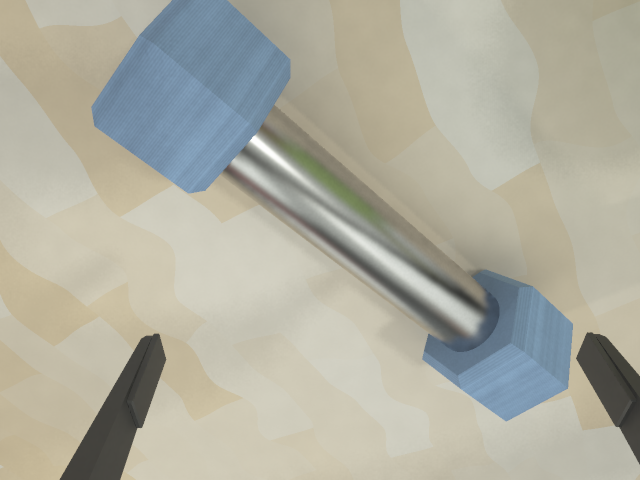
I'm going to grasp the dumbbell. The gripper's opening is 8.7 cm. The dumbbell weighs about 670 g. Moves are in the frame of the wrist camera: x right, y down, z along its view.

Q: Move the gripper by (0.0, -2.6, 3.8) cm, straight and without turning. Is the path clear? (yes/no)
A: yes

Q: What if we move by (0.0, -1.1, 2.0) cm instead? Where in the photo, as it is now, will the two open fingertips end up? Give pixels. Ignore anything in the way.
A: (189, 282) and (536, 281)

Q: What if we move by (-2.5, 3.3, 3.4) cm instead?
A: (113, 435) and (423, 434)

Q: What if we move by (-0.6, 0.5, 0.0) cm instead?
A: (134, 368) and (551, 367)
